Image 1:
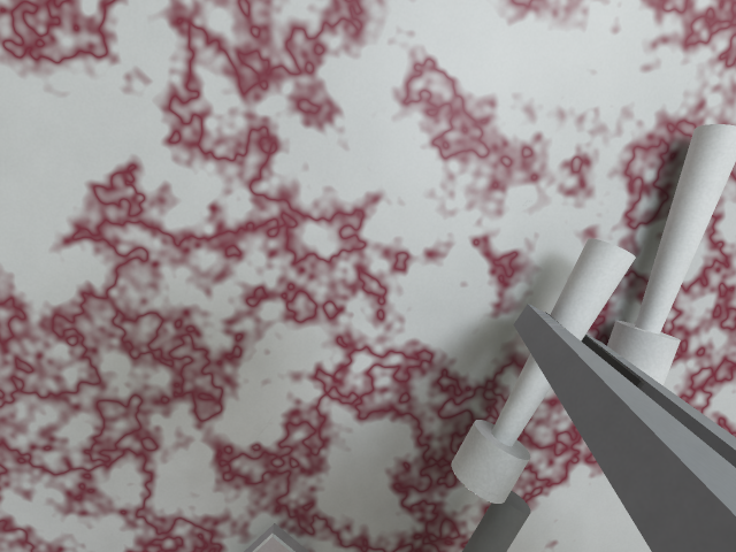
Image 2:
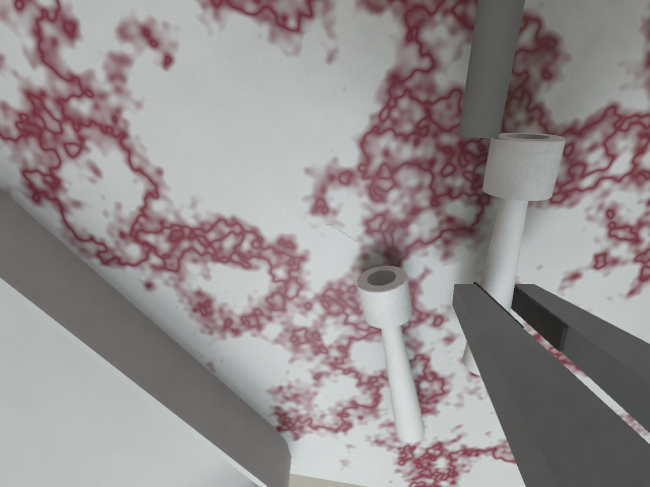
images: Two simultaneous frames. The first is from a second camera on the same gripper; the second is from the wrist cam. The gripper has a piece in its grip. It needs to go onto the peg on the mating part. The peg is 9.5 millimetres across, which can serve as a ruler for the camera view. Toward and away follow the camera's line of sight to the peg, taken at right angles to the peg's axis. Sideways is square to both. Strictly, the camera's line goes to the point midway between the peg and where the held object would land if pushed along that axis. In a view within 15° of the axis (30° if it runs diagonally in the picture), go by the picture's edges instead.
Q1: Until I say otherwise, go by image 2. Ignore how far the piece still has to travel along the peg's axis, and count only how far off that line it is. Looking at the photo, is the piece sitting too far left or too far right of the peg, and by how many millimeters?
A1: Too far right, 11 mm
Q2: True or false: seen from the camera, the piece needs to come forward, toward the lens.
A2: True
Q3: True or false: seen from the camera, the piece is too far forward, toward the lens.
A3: False
